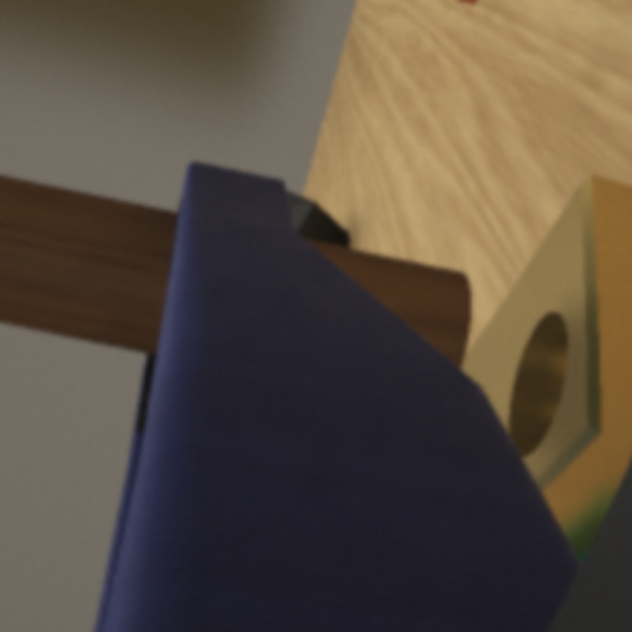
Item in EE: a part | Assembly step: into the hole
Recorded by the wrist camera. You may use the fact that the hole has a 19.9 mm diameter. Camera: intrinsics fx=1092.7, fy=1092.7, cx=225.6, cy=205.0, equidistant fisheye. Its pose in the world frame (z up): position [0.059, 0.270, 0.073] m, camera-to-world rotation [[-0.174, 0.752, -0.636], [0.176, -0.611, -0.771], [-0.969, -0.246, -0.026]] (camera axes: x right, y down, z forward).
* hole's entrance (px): [537, 384]
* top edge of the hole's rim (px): [554, 311]
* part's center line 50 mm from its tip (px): [59, 261]
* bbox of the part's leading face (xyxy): [424, 271, 471, 408]
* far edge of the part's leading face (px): [428, 336]
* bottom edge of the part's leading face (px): [433, 408]
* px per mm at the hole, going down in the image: 7.6
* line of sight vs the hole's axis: 70°
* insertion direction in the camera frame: [0.97, 0.25, 0.03]
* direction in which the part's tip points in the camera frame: [0.98, 0.21, 0.07]

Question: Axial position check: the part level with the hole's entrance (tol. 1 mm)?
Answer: no
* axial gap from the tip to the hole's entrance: 14.0 mm
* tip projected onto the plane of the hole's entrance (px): [546, 363]

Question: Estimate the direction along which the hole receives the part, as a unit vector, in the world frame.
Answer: [0.00, 0.00, -1.00]

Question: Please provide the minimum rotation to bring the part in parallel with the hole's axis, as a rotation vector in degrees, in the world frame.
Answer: [0, -3, 0]

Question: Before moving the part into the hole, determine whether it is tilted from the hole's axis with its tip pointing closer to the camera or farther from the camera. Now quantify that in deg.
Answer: farther, 2°

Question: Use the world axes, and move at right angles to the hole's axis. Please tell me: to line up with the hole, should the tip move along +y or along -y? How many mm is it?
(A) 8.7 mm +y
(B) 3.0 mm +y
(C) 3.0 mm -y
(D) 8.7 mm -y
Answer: C

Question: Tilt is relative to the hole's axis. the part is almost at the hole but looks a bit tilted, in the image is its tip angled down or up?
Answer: its tip is angled up.
